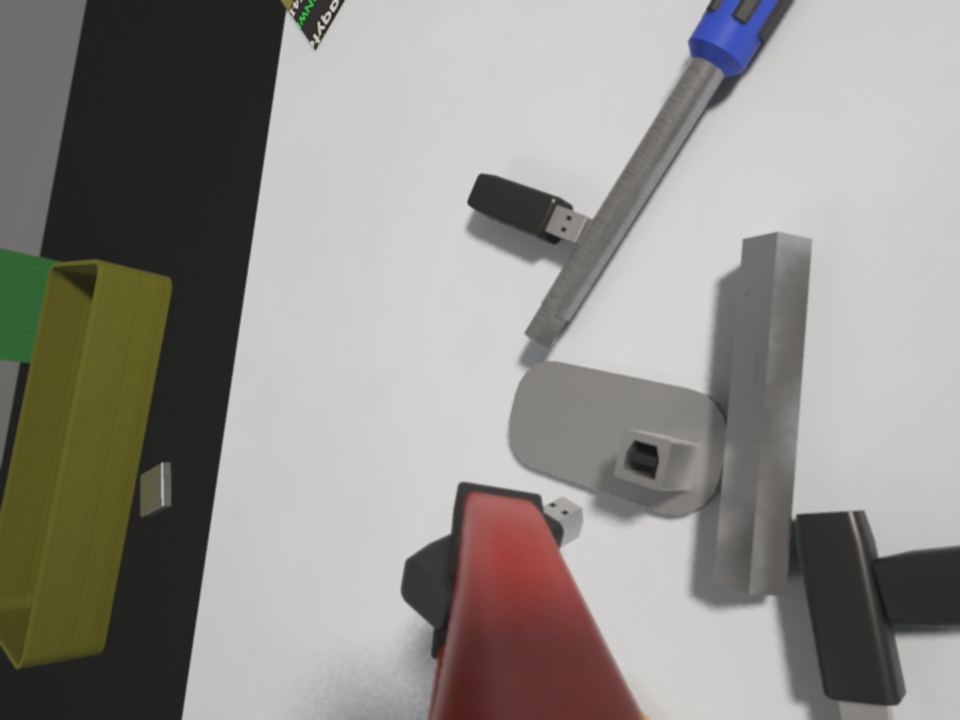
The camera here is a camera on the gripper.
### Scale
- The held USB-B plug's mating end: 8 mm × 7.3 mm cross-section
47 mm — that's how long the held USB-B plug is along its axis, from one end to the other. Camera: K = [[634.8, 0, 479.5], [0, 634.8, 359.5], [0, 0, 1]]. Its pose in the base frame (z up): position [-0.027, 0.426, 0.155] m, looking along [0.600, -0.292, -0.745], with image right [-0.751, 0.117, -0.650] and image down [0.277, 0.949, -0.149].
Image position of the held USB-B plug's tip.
[569, 514]

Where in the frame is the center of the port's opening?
[641, 459]

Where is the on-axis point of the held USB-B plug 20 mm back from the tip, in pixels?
[515, 543]

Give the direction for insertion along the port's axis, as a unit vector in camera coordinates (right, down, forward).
[0.65, 0.15, 0.75]

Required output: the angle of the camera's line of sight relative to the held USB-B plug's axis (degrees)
40

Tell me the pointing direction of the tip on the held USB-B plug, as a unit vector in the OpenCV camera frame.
[0.67, -0.13, 0.73]

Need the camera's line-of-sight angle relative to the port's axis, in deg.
26

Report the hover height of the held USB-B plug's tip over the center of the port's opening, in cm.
0.48

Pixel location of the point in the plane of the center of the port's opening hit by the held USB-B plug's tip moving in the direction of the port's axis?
[580, 514]

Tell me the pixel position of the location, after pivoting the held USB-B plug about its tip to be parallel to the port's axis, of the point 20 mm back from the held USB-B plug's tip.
[517, 518]

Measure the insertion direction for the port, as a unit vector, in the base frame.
[0.00, 0.00, -1.00]

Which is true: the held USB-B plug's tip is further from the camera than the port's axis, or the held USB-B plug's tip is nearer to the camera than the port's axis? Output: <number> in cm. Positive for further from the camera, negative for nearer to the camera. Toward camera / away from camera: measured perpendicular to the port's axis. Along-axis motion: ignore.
+1.68

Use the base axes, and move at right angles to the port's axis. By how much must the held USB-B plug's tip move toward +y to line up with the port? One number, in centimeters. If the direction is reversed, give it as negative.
-0.99

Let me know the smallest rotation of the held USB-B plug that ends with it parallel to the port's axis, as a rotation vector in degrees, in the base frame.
[15, -6, 0]

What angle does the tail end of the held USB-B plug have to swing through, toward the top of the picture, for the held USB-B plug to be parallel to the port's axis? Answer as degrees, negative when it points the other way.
+15

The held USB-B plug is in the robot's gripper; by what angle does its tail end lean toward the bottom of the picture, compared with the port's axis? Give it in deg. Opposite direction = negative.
+15

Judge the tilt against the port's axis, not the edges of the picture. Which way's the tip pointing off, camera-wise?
Toward the camera.

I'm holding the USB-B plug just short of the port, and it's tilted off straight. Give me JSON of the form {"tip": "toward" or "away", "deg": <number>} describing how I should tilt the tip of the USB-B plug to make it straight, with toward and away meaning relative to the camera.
{"tip": "away", "deg": 4}

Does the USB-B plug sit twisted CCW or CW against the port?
It sits twisted 11° CW.

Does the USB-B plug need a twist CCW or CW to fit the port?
It needs an 11° twist CCW.

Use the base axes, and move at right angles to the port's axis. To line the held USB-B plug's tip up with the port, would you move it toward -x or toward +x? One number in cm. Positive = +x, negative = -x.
-1.85

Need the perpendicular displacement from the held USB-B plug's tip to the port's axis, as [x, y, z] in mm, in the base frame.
[-18.5, -9.9, 0.0]
